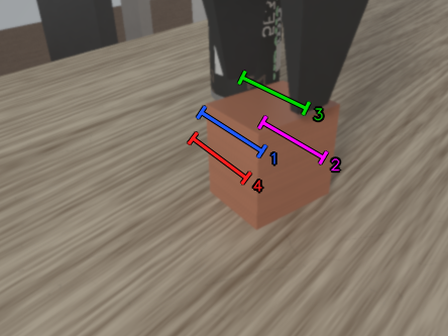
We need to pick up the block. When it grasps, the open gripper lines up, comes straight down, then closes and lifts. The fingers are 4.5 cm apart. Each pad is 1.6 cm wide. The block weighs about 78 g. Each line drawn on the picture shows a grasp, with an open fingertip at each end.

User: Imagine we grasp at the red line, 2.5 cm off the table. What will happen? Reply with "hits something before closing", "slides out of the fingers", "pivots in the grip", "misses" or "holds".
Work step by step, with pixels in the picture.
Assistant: Open fingertips: [192, 138] and [246, 178]
Way in: a finger hits the block at [263, 128].
Answer: hits something before closing
